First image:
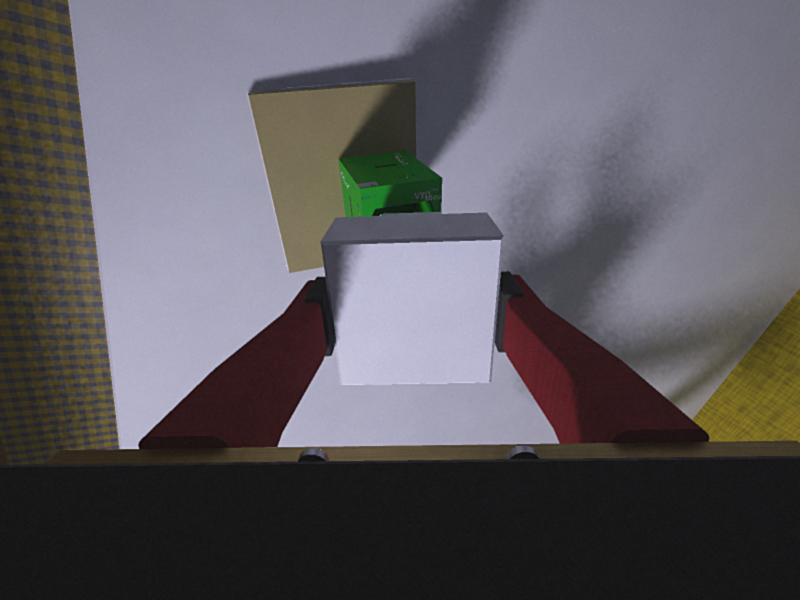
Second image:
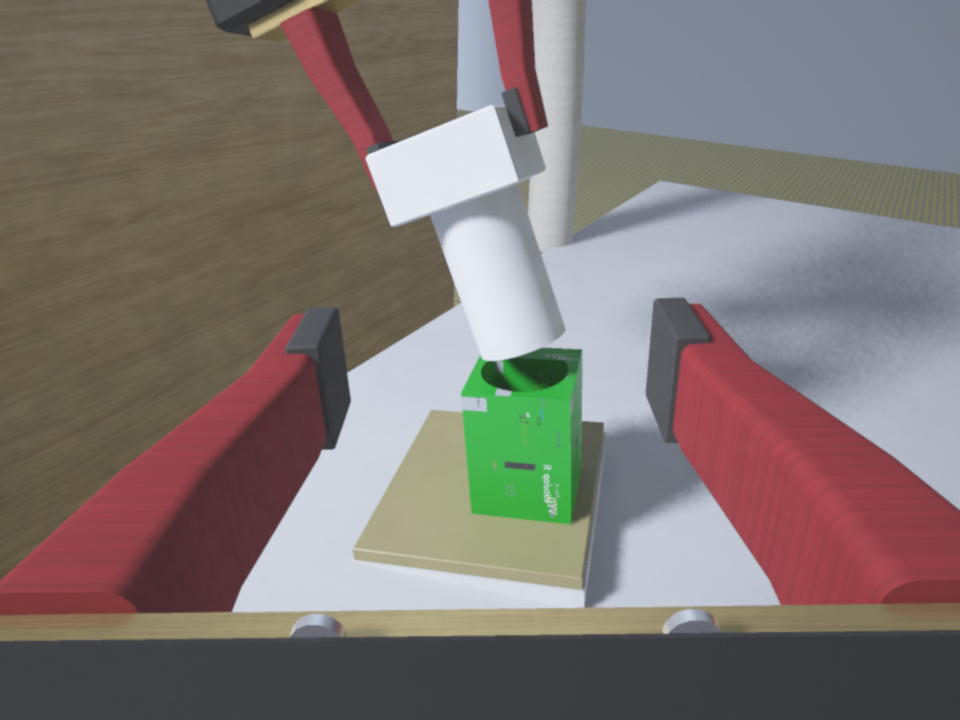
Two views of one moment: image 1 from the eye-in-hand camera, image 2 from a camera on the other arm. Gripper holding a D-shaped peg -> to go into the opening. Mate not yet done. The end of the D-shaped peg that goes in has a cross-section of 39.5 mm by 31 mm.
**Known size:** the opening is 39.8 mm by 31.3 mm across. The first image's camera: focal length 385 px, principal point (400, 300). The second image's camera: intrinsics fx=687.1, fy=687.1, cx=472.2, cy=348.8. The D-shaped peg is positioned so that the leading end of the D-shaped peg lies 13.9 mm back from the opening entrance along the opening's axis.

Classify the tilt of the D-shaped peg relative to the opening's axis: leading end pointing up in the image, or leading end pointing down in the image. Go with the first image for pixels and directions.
Down
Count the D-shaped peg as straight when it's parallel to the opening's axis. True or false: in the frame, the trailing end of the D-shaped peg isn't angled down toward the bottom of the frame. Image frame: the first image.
True
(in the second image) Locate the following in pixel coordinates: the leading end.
(523, 342)
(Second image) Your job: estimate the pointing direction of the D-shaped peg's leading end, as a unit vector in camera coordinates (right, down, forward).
[0.33, 0.92, 0.22]
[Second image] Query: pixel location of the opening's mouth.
(524, 370)
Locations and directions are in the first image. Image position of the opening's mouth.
(403, 223)
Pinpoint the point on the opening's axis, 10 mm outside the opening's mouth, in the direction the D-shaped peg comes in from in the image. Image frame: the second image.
(523, 350)
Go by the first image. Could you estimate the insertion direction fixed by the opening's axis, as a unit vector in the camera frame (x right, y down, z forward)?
[-0.30, -0.53, 0.79]
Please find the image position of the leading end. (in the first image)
(411, 232)
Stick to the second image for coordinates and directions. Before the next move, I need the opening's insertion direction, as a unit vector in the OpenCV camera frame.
[0.07, 0.89, 0.44]
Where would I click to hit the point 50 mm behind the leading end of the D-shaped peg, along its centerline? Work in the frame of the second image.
(486, 235)
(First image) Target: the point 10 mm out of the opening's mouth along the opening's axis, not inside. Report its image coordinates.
(409, 230)
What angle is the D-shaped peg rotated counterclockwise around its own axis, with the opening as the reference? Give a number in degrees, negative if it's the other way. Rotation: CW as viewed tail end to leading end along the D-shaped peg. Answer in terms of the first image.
-1
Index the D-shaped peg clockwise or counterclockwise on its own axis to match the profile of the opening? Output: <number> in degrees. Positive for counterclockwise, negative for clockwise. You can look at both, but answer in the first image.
1
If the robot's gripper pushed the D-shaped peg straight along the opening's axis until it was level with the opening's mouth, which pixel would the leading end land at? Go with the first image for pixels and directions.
(403, 223)
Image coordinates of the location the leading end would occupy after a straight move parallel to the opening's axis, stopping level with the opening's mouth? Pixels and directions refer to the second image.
(524, 370)
